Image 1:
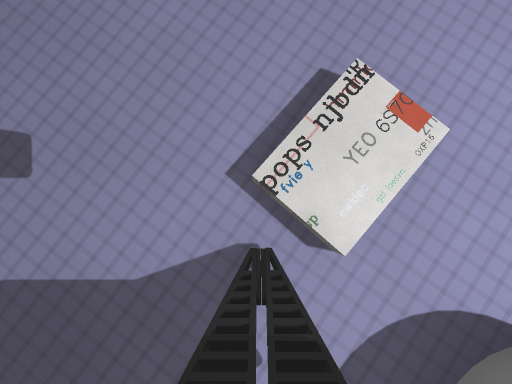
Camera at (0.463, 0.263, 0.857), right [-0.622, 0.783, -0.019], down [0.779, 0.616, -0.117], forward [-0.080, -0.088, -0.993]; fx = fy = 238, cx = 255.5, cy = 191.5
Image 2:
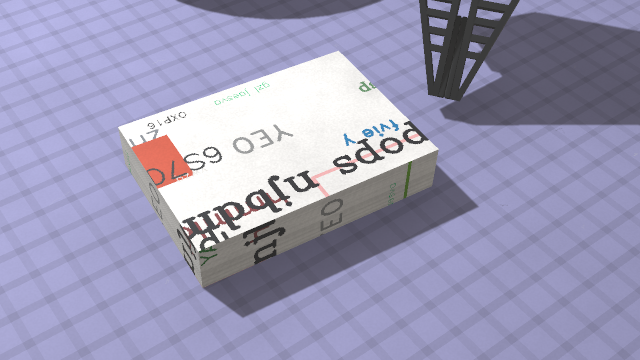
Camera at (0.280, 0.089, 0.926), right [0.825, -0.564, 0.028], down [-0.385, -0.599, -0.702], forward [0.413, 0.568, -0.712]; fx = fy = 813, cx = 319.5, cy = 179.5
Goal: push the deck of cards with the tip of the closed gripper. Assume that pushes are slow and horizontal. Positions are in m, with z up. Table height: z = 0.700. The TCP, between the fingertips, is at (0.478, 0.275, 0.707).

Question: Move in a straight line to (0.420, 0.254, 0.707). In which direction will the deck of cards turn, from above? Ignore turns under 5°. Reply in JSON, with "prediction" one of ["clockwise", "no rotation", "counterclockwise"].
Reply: {"prediction": "clockwise"}

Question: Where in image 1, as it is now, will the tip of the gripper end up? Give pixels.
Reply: (291, 159)

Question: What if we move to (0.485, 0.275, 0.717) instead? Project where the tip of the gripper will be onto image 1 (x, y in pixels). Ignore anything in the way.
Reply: (252, 263)

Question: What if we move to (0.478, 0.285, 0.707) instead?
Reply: (273, 261)
